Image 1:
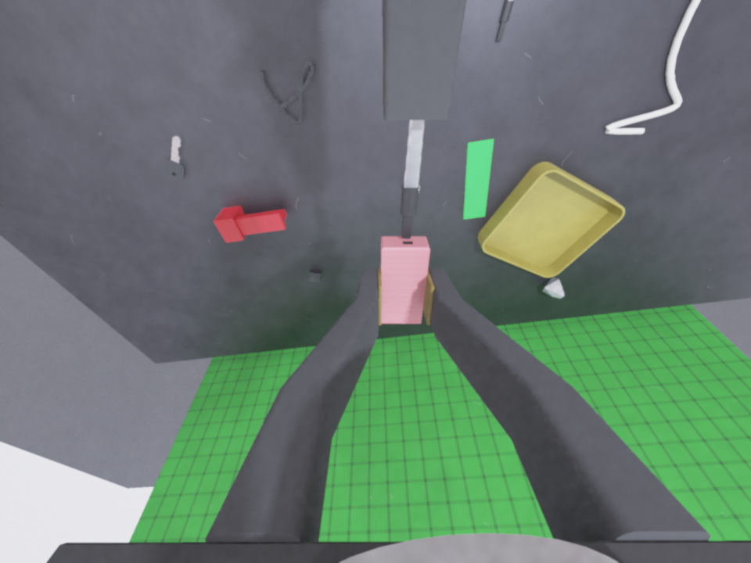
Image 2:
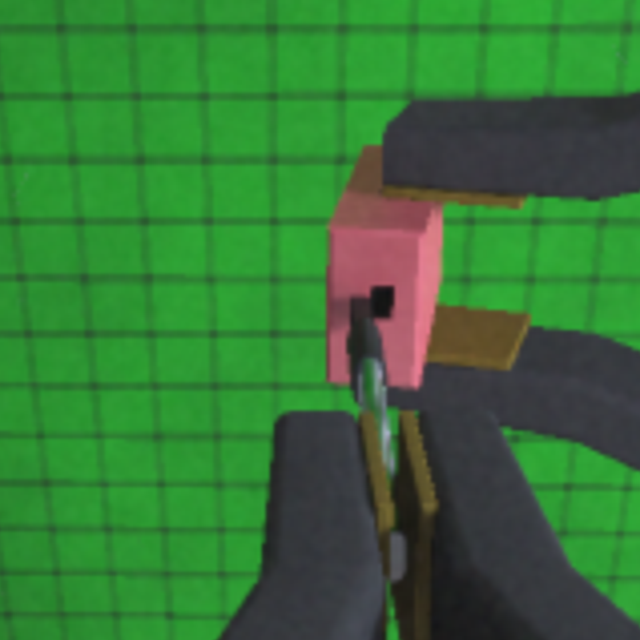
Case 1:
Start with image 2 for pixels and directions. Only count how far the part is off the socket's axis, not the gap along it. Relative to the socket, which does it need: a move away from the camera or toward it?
toward
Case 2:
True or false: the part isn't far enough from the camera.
False
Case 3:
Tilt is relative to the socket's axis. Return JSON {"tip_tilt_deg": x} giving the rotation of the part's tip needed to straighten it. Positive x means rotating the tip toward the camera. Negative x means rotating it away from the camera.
{"tip_tilt_deg": 2}
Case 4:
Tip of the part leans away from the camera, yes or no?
Yes
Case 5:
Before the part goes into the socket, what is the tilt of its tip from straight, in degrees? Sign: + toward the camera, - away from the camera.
-2°
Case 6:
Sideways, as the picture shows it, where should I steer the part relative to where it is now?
Further right
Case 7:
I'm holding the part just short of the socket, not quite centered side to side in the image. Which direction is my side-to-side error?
Leftward.
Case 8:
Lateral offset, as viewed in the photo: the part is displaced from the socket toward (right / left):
Left
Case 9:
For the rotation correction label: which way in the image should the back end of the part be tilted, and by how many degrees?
Left, 9°
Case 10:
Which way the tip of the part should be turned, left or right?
It should be turned to the right.
